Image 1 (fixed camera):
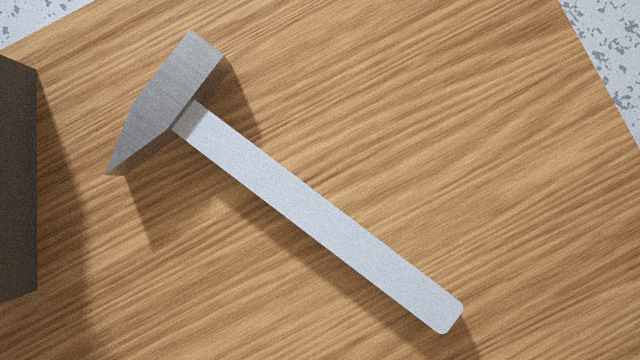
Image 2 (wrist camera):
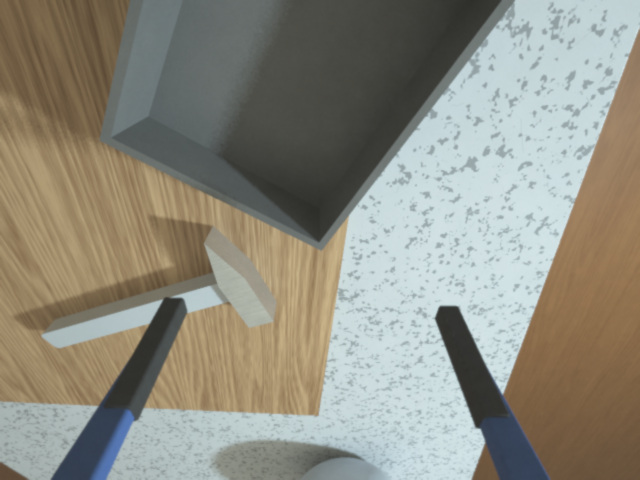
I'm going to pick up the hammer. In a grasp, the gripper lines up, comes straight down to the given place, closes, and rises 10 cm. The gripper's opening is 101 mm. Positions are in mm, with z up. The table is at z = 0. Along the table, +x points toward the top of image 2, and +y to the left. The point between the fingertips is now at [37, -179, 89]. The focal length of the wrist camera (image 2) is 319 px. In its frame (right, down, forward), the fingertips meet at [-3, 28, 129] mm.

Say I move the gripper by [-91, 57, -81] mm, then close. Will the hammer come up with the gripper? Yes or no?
No
